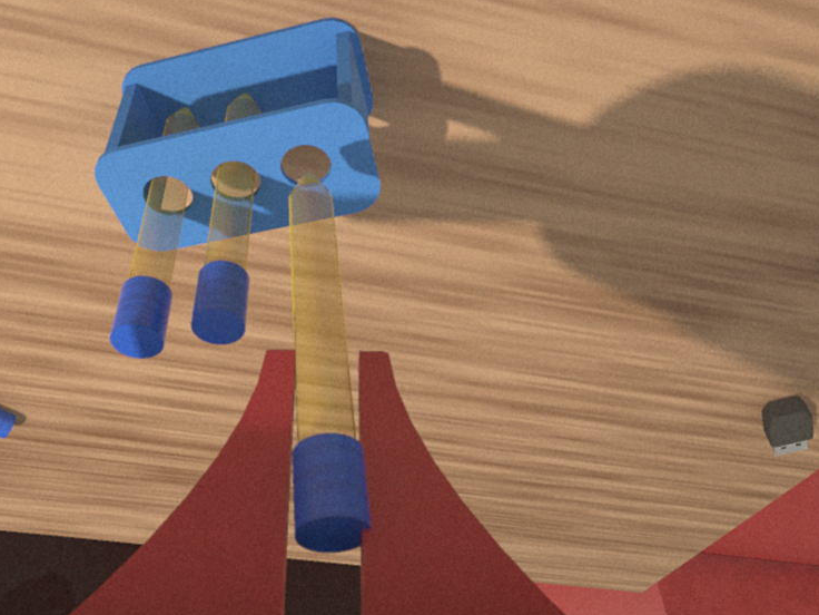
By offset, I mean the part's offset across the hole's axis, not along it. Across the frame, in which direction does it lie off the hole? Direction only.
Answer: right
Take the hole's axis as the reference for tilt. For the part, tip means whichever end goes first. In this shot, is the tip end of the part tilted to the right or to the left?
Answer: It's tilted to the left.
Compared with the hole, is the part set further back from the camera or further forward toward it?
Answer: Further forward
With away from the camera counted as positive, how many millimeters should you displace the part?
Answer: 7.1 mm
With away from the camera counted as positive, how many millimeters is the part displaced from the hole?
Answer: -7.1 mm
